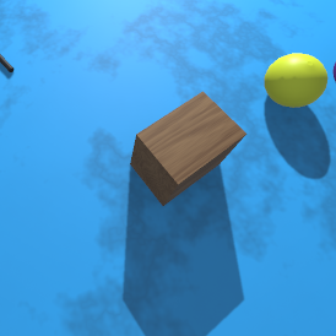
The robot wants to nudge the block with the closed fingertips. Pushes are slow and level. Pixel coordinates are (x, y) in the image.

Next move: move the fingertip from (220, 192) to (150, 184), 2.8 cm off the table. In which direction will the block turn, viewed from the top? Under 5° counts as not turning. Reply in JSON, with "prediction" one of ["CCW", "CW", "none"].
{"prediction": "CW"}
